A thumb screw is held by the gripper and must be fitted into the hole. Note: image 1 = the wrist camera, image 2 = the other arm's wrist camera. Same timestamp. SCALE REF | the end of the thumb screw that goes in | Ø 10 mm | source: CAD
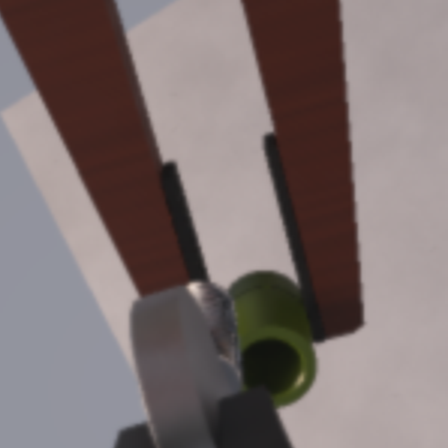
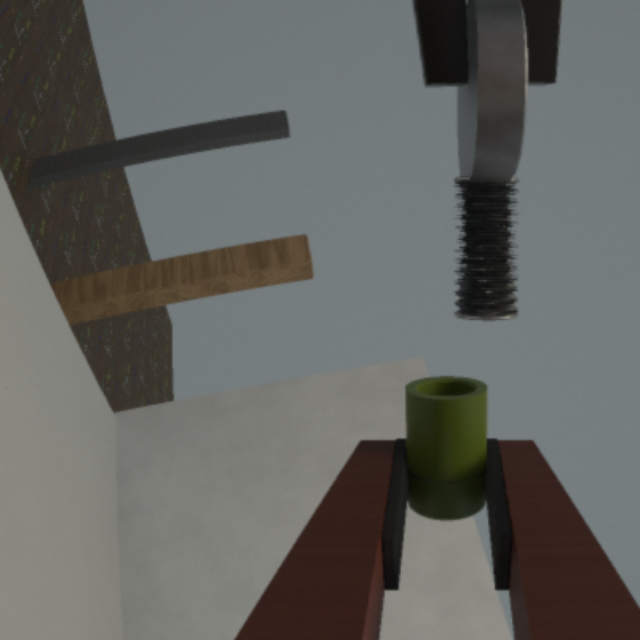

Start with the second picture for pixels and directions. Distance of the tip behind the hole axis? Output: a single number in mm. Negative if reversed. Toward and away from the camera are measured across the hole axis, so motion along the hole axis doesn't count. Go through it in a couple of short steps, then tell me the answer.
The second picture: tip at [486, 316], hole at [446, 387]
The first picture: tip at [201, 310], hole at [270, 368]
Let g be the gap along the axis, d the offset away from the second picture's camera, and s the offset to the right in the second picture
s ≈ 6.6 mm
In the second picture it looks 10.6 mm out along the axis: 0.96 g + 0.28 d - 0.01 s = 10.6
In the first picture it looks -9.6 mm out along the axis: 0.47 g + 0.88 d + 0.1 s = -9.6
Solving: g = 17.2 mm, d = -20.8 mm
So: -20.8

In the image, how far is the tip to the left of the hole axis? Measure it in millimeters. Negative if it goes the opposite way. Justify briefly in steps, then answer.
Tip at [486, 316], hole at [446, 387]
Gap along the axis ≈ 17.1 mm
Pushed straight in, it lands at [485, 424]
Its miss has a component of 38.5 px to the right
Scale that way ≈ 5.85 px/mm
Offset = 38.5 / 5.85 = 6.6 mm
So: -6.6

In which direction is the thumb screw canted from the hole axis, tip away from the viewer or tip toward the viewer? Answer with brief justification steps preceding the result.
If it were straight, the thumb screw would be seen about 80° from end-on
It's seen about 83° from end-on
Its back end leans 83 - 80 = 3° away from the viewer, so its tip points toward the viewer
So: toward
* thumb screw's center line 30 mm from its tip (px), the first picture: [206, 425]
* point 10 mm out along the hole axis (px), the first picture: [274, 398]
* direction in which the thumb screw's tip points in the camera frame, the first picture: [0.01, -0.53, 0.85]
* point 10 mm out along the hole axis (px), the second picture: [446, 334]
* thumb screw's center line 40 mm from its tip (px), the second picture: [485, 52]
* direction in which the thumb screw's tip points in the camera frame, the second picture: [0.00, 0.96, 0.29]
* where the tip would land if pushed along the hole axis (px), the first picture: [200, 264]

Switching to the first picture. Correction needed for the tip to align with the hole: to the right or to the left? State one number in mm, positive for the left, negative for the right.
-9.9

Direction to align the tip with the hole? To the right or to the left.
right
